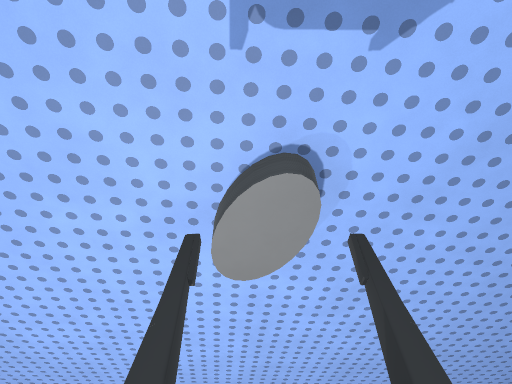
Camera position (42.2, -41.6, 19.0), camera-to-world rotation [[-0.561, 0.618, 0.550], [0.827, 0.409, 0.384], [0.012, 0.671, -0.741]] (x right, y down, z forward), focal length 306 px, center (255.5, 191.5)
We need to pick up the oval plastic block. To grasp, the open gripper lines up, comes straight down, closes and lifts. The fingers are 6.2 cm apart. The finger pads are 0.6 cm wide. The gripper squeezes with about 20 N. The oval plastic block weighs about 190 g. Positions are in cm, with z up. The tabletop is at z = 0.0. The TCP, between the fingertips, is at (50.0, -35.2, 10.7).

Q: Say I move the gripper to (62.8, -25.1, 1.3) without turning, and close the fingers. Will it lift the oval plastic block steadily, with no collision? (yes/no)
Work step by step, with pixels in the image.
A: Open fingertips: (243, 267) and (305, 267)
Their height above the table: 1.3 cm
Way in: a finger hits the oval plastic block at (243, 276).
Answer: no
